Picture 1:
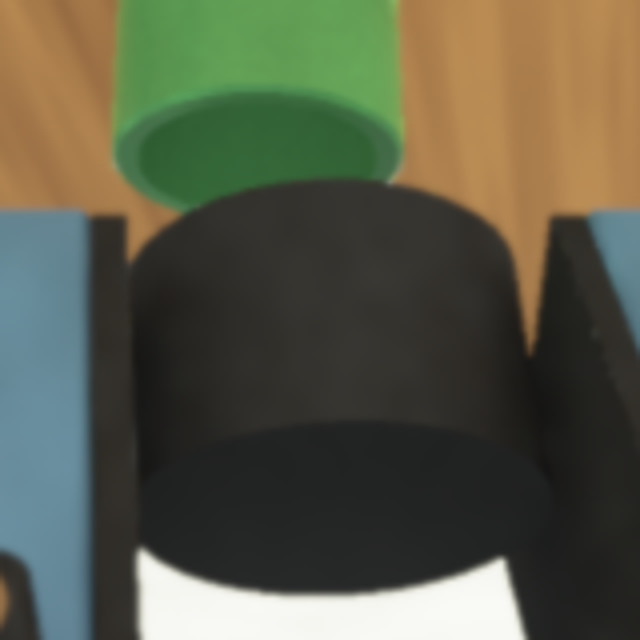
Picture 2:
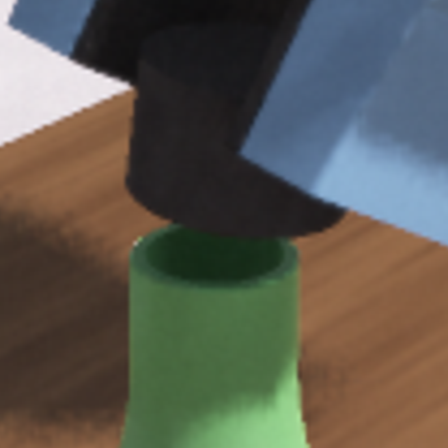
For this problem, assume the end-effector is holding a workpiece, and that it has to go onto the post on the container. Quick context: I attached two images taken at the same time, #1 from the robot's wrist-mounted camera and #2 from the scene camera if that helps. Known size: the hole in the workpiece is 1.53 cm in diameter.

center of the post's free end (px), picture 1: [256, 162]
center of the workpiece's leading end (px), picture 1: [317, 282]
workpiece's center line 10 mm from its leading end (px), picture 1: [334, 475]
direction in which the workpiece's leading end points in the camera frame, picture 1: [0.00, -0.78, 0.62]
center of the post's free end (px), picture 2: [215, 253]
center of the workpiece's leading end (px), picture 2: [236, 196]
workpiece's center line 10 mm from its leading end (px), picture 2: [251, 84]
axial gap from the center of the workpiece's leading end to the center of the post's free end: 6.4 mm
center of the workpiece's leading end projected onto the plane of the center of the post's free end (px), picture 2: [235, 264]
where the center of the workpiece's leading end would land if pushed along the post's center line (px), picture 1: [315, 165]

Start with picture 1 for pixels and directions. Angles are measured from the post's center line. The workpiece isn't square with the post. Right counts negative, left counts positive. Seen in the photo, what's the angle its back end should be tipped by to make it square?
3°

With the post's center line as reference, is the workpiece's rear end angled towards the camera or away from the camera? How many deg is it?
6° towards

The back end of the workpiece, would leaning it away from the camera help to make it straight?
Yes

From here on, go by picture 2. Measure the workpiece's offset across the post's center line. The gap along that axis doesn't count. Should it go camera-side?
No.

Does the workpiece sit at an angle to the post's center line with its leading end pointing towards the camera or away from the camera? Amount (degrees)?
2° towards

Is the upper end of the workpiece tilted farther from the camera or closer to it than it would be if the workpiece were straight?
farther
